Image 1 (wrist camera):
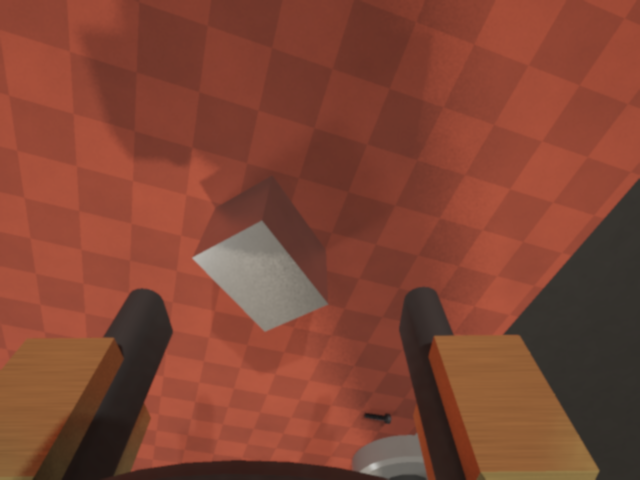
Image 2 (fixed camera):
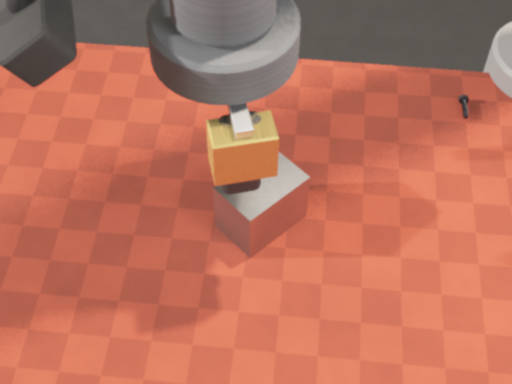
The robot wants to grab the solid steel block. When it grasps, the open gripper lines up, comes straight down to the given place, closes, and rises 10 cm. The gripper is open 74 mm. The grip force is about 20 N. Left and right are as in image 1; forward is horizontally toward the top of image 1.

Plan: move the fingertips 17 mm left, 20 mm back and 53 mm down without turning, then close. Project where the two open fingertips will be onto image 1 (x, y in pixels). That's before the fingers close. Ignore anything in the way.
(180, 262) and (338, 262)

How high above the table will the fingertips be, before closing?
27 mm

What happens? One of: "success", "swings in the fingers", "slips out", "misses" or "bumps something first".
success
